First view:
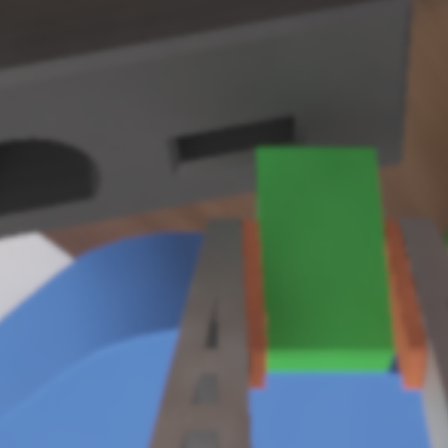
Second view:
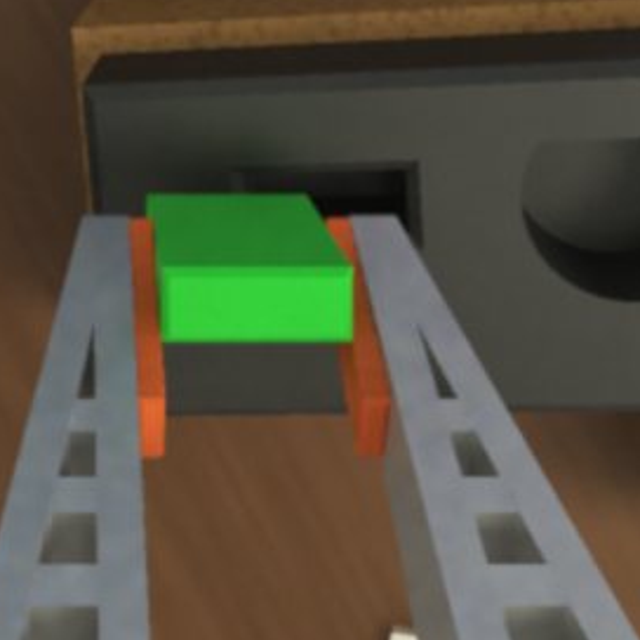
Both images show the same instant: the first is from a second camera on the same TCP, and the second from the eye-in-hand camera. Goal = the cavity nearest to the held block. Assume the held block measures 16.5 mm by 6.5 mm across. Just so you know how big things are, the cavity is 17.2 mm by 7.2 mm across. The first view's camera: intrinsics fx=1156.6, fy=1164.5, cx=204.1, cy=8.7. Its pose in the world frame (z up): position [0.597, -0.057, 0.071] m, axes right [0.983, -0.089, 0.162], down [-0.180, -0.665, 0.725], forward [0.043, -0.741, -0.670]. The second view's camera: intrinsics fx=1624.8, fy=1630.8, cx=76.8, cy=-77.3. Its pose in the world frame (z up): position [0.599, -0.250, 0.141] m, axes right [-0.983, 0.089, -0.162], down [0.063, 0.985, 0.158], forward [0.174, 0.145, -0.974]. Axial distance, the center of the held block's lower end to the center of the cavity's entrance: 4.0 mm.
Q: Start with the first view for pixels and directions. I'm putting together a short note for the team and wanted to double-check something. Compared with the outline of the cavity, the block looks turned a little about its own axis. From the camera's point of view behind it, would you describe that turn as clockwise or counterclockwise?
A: Clockwise
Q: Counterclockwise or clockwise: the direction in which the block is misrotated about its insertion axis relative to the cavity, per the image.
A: clockwise
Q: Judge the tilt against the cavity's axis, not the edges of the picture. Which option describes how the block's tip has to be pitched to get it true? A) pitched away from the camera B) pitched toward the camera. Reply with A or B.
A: A
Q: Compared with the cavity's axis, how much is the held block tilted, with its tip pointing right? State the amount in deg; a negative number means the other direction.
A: 10
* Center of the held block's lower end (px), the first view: (314, 155)
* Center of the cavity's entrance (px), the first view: (237, 145)
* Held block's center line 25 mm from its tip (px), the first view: (325, 326)
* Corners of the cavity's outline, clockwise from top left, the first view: (176, 142), (295, 119), (297, 149), (181, 170)
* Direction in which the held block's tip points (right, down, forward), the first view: [0.00, -0.80, 0.59]
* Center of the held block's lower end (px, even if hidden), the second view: (225, 224)
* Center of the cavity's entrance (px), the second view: (325, 208)
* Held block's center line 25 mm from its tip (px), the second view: (251, 290)
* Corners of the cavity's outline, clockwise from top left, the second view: (242, 178), (406, 172), (410, 238), (247, 243)
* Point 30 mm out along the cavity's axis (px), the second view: (321, 321)
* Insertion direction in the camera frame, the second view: [0.16, -0.16, 0.97]
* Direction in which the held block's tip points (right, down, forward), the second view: [0.00, -0.05, 1.00]
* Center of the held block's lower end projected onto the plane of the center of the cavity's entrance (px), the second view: (228, 211)
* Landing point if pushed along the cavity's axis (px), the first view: (307, 132)
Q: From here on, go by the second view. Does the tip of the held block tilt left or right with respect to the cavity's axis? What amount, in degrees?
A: Left, 9°
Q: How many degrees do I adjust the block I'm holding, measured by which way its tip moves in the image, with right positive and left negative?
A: 9°
